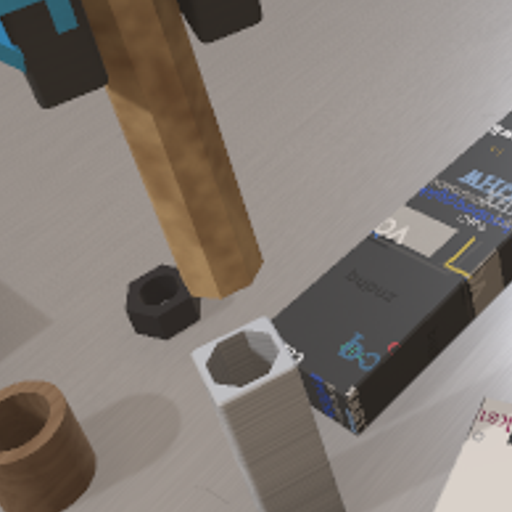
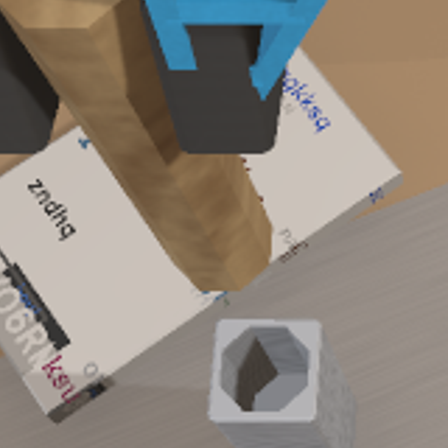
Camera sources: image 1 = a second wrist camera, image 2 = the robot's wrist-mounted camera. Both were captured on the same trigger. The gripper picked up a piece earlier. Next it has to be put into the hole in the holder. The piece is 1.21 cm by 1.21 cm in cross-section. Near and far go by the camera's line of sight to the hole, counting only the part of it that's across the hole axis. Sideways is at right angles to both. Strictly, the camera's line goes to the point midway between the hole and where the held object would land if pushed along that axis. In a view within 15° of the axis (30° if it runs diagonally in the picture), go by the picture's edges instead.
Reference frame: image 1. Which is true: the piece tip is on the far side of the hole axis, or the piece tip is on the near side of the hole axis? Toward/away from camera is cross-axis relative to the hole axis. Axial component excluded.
near side

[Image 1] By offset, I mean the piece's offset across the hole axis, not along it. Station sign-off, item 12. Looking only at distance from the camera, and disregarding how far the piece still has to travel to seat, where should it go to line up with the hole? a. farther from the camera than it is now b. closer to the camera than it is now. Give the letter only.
a
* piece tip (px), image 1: [222, 269]
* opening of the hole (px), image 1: [242, 357]
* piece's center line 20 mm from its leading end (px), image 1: [186, 170]
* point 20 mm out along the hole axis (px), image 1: [212, 277]
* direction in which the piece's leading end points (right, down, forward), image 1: [0.15, 0.78, 0.60]
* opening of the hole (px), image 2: [264, 368]
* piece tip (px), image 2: [223, 245]
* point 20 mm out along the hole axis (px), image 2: [238, 326]
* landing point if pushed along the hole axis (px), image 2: [261, 312]
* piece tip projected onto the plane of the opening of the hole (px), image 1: [265, 385]

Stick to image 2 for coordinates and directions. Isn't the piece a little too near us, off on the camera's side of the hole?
No

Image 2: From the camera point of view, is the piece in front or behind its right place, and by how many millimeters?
Behind, 8 mm
